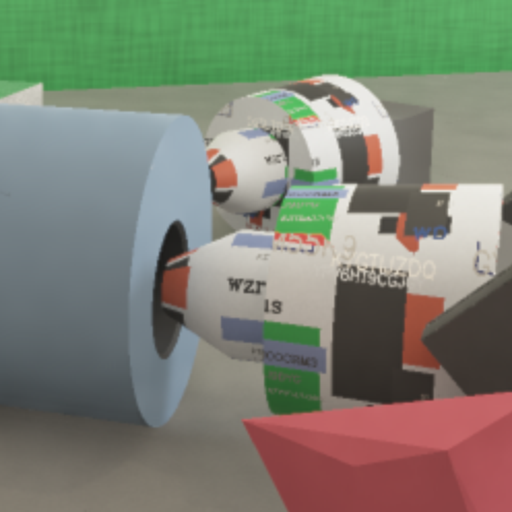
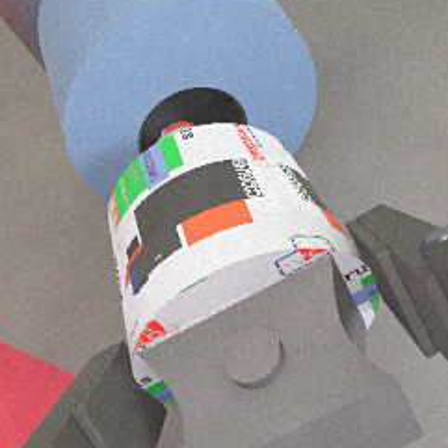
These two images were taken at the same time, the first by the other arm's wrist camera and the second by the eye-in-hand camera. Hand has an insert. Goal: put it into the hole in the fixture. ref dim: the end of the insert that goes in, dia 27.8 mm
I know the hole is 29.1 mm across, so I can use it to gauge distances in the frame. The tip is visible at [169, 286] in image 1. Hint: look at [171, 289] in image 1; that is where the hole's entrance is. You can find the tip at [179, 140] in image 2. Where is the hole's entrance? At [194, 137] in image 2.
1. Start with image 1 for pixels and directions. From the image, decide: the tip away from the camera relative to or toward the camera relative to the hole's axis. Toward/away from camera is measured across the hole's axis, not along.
toward
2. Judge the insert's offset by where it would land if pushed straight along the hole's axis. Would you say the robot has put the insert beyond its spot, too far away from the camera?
No
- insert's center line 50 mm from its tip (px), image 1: [401, 311]
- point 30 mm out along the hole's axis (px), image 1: [305, 304]
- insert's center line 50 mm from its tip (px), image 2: [234, 276]
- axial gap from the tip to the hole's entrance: 0.5 mm
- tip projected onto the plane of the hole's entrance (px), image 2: [179, 139]
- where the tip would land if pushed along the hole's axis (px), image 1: [167, 286]
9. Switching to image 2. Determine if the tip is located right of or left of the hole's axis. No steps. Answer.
left
